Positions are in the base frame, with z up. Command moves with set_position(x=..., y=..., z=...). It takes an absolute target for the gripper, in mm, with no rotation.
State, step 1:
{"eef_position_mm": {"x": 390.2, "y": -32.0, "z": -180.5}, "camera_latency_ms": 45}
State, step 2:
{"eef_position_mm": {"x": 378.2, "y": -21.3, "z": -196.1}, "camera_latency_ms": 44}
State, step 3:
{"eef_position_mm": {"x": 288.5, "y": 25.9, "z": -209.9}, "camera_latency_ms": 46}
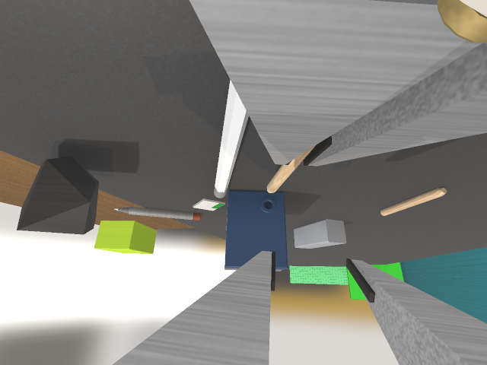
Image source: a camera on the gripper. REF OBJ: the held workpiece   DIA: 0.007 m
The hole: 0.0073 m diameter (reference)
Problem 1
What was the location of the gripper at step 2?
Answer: {"x": 378.2, "y": -21.3, "z": -196.1}
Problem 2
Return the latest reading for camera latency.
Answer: 46 ms
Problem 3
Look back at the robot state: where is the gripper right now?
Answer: {"x": 288.5, "y": 25.9, "z": -209.9}
